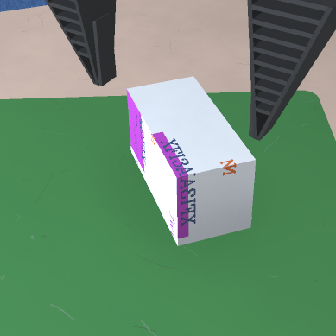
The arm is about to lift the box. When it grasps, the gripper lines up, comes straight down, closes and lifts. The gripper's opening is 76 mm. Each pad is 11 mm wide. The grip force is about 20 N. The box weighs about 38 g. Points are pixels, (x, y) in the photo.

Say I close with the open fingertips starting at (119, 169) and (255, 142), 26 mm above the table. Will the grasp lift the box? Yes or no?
Yes
